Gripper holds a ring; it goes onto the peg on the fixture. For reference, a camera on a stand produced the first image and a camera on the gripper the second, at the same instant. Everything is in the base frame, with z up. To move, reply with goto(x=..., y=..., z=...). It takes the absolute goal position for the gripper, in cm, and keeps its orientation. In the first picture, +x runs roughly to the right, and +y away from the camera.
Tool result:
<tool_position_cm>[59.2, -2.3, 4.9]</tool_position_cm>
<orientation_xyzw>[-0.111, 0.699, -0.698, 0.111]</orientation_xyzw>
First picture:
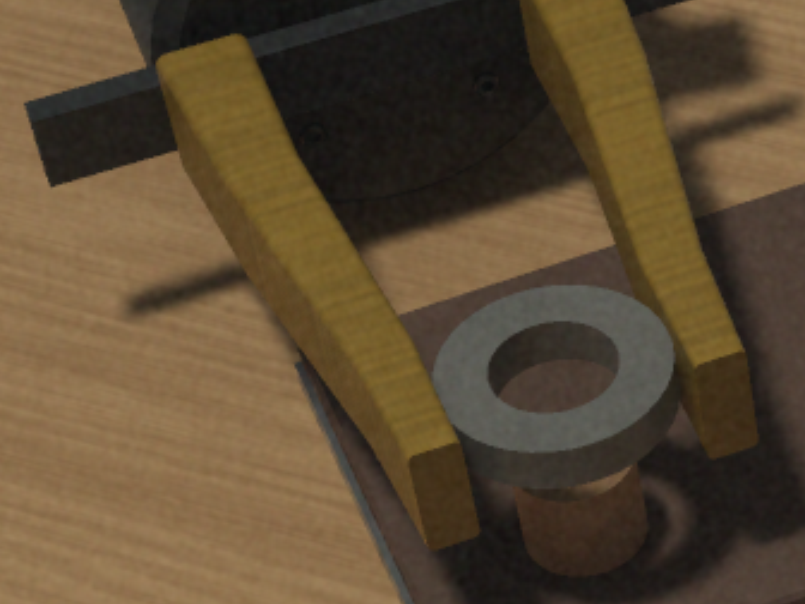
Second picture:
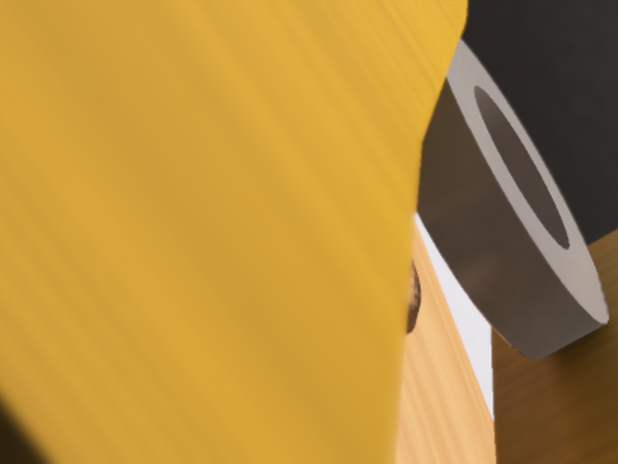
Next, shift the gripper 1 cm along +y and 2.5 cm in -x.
goto(x=56.7, y=-1.3, z=4.9)
